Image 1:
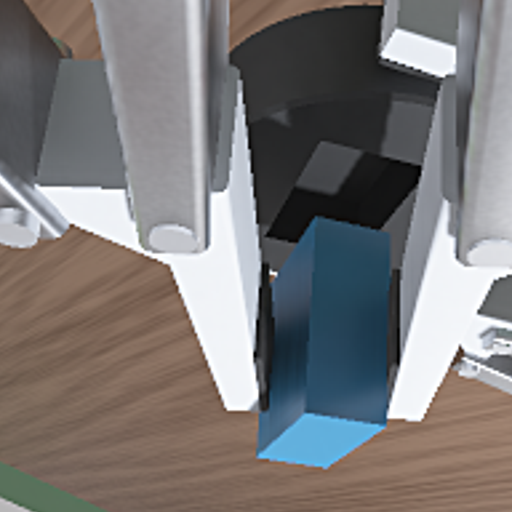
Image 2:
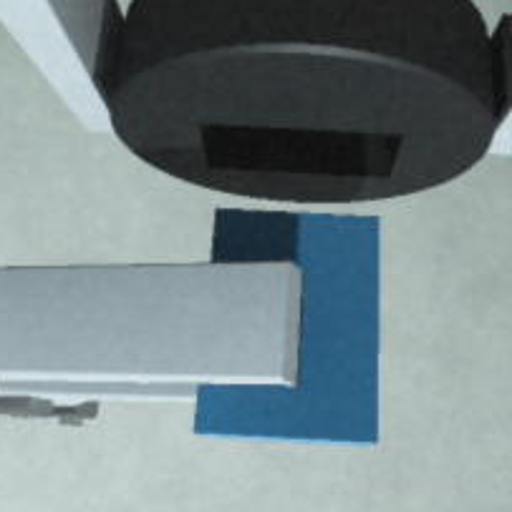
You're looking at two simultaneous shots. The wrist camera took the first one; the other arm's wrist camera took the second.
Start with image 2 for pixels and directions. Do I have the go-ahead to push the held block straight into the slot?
Not yet. Move the held block 2.2 mm closer to the camera. Then push it straight in.

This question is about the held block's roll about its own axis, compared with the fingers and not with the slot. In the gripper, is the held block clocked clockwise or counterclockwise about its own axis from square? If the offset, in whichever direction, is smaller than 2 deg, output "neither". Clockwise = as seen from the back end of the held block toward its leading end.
clockwise

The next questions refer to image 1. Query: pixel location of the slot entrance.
(341, 205)

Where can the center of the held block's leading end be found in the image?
(326, 260)

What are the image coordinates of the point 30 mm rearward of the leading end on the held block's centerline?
(317, 439)

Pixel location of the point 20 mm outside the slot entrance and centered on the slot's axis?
(337, 314)

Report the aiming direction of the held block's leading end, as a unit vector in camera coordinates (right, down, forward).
[0.06, -0.93, 0.37]

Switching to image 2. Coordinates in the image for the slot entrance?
(299, 152)

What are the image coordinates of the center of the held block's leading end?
(297, 223)

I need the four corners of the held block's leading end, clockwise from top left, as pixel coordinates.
(215, 207), (380, 216), (371, 239), (220, 230)

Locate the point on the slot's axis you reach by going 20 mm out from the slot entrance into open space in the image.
(292, 280)

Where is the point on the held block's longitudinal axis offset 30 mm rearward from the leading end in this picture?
(285, 436)

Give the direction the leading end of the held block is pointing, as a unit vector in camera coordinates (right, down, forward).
[0.05, -0.90, 0.43]

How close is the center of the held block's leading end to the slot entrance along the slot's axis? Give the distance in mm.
10.8 mm

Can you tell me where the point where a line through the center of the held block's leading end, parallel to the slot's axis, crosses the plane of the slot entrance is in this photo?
(300, 157)

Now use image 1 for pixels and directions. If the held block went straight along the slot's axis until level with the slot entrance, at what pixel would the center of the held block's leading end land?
(328, 202)
